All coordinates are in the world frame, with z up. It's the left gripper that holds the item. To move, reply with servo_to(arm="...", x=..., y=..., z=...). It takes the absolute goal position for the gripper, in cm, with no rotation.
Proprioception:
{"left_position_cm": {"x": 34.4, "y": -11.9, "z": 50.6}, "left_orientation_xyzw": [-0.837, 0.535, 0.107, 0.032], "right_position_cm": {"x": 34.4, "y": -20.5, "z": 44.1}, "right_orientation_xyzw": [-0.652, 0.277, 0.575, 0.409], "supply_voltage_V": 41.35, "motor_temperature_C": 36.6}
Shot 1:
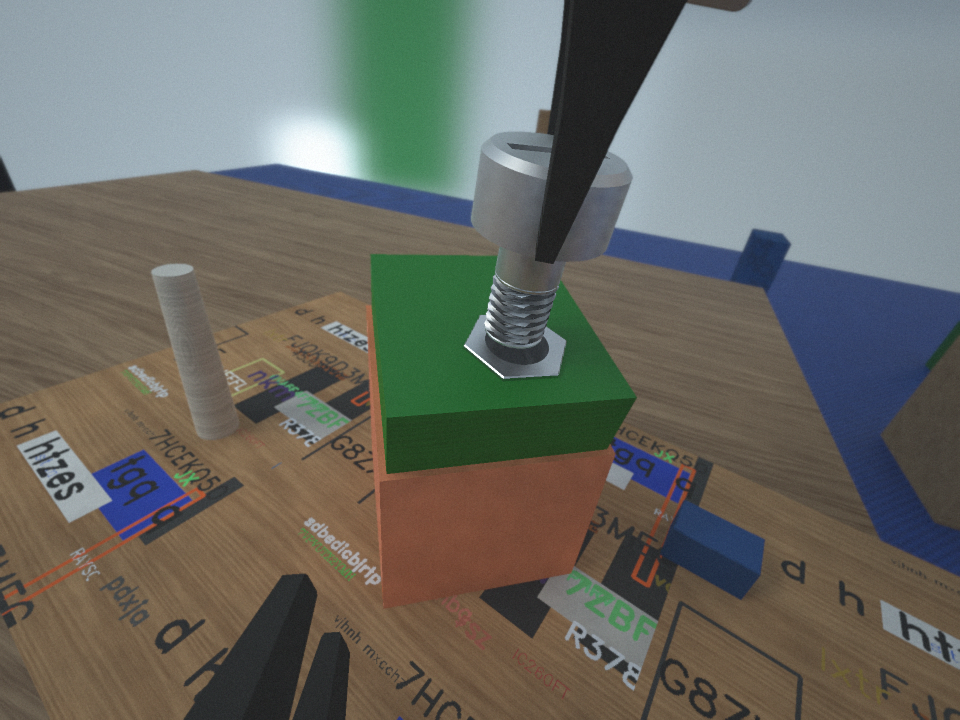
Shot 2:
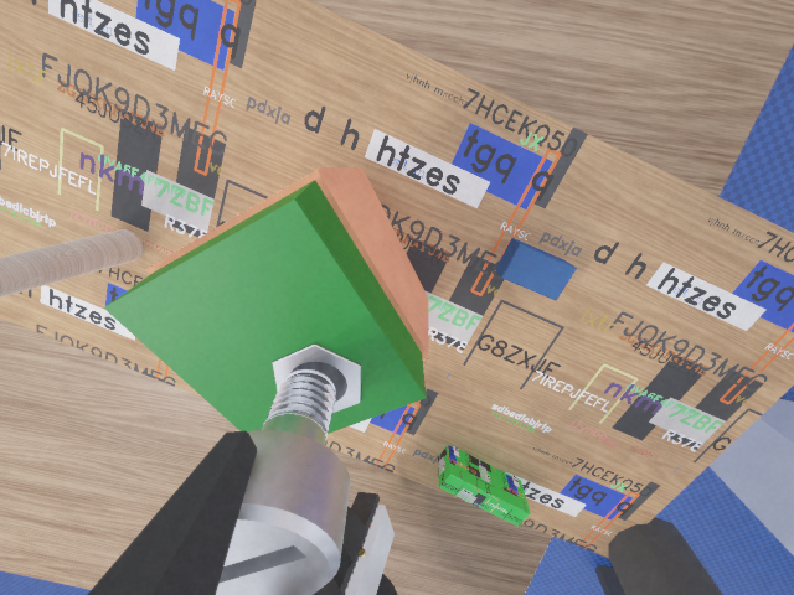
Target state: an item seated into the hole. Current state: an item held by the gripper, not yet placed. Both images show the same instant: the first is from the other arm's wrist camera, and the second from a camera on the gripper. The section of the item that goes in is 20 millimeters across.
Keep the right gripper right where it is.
servo_to(arm="right", x=34.4, y=-20.5, z=44.1)
